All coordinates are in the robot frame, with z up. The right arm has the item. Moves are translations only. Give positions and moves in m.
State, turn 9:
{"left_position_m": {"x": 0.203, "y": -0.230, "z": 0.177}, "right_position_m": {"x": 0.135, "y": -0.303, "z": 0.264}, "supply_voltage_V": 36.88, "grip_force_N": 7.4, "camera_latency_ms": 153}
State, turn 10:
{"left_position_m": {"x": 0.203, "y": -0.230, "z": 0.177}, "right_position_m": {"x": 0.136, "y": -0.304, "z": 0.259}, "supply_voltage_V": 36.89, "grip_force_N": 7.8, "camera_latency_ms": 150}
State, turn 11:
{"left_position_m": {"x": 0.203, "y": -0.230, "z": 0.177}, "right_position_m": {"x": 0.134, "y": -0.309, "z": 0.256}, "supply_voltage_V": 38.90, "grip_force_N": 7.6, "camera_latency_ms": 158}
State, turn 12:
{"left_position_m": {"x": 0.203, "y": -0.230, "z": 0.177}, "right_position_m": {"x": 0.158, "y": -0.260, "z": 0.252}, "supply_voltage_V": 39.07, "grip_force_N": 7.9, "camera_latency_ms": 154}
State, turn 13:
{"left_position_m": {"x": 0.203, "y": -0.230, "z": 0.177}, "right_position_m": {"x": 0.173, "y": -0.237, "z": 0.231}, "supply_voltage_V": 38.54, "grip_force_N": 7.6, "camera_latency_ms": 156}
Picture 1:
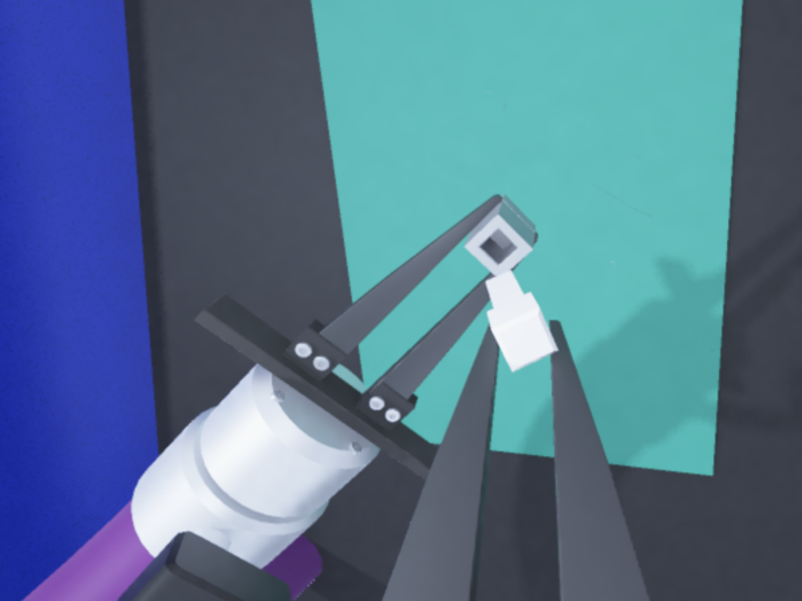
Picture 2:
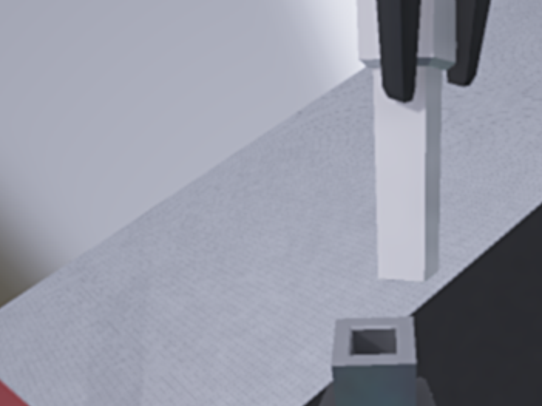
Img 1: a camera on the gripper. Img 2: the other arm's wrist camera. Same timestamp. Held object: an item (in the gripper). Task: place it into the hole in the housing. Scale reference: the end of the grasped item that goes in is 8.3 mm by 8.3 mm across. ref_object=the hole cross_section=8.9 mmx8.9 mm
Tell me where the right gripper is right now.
{"x": 0.173, "y": -0.237, "z": 0.231}
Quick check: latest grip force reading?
7.6 N
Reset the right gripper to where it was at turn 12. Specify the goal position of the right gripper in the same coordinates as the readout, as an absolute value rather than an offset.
{"x": 0.158, "y": -0.260, "z": 0.252}
